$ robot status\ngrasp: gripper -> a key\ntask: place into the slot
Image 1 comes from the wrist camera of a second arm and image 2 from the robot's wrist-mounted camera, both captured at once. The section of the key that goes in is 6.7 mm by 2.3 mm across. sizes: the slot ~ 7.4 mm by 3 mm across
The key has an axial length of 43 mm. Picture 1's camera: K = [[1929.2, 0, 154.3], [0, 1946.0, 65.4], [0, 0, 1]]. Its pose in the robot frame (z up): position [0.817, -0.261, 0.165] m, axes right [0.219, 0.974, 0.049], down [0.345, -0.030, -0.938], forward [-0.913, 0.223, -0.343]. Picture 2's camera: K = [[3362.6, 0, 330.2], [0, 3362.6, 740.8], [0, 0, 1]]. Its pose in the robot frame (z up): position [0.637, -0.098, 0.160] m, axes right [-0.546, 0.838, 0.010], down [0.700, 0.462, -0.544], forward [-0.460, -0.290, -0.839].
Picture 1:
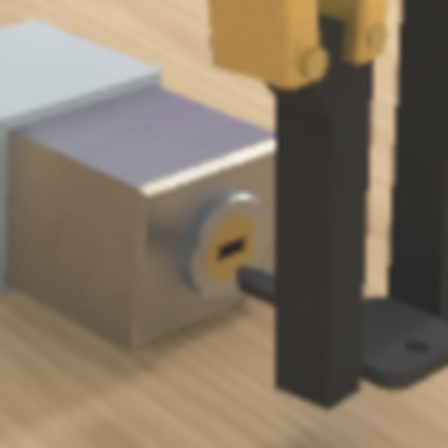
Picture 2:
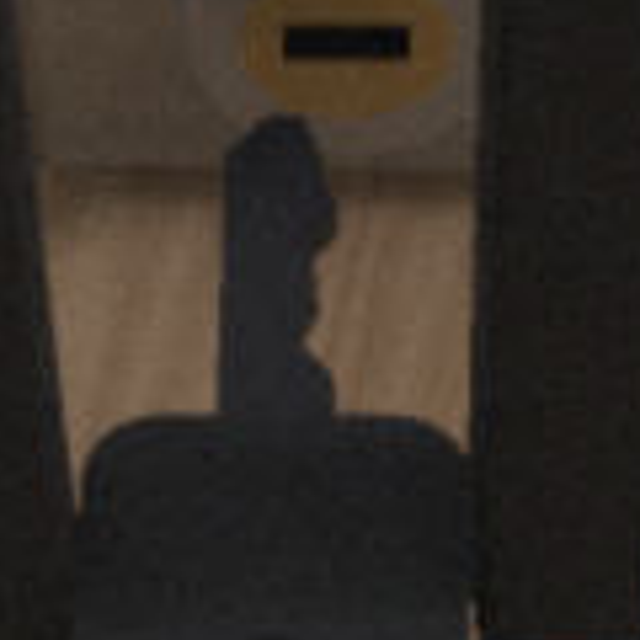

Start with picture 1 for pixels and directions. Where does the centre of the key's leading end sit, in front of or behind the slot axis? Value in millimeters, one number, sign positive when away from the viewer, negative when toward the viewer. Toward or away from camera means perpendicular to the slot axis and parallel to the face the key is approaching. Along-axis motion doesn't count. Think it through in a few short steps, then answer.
Picture 1: leading end at (239, 272), slot at (231, 248)
Picture 2: leading end at (285, 128), slot at (346, 42)
Let g be the gap along the axis, d the offset away from picture 1's camera, and s the offset downward in picture 1
s ≈ 3.3 mm
In picture 1 it looks 3.0 mm out along the axis: 0.8 g + 0.59 d = 3.0
In picture 2 it looks -3.5 mm across the axis (right is positive): 0.84 d - 0.54 s = -3.5
Solving: g = 5.3 mm, d = -2.0 mm
Answer: -2.0
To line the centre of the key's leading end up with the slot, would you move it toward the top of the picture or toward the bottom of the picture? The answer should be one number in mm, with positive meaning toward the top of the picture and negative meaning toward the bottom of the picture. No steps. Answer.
3.3
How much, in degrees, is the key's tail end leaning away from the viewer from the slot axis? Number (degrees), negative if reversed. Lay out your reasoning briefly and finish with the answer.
If it were straight, the key would be seen about 54° from end-on
It's seen about 54° from end-on
Its tail end leans 54 - 54 = 0°
Answer: 0
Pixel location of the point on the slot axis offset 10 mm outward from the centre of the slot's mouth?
(273, 267)
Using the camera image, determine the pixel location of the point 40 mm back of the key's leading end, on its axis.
(421, 358)
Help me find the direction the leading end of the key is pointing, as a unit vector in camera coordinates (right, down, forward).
[-0.71, -0.28, 0.65]
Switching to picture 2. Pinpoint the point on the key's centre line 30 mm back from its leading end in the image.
(274, 548)
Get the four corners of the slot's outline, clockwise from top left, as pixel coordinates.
(282, 22), (411, 24), (410, 61), (282, 59)
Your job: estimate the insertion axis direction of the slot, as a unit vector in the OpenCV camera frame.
[0.01, -0.84, 0.54]
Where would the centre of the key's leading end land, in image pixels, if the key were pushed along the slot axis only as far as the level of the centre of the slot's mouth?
(287, 62)
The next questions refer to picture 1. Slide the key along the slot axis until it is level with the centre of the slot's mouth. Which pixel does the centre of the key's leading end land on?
(217, 262)
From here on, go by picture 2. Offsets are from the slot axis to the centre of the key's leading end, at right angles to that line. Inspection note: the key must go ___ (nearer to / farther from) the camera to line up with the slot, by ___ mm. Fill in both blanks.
Nearer to, 1.7 mm
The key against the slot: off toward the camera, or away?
away
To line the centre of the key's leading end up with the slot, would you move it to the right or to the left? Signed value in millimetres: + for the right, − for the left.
3.5
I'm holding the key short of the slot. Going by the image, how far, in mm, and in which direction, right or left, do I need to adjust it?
3.5 mm, right
